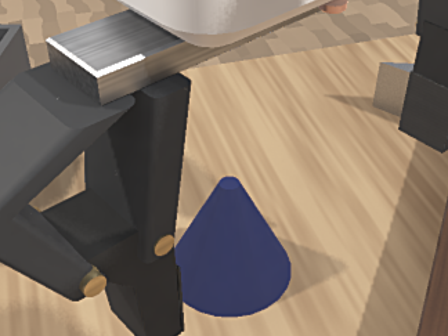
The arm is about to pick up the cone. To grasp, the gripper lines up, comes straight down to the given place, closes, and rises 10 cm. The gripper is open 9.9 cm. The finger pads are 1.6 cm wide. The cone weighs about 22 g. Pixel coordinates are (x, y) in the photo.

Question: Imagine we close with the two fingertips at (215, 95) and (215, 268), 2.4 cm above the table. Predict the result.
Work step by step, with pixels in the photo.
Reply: Way in: clear.
The fingers overlap it by 1.6 cm from their tips.
Width at the pads: 2.1 cm
Once gripped, the pads press on it about 25° from head-on.
Weight: about 22 g
Center of mass: (229, 244), 0.3 cm horizontally from the middle of where it's gripped
The pads can hold that.
Answer: It's held firmly, and lifts cleanly.
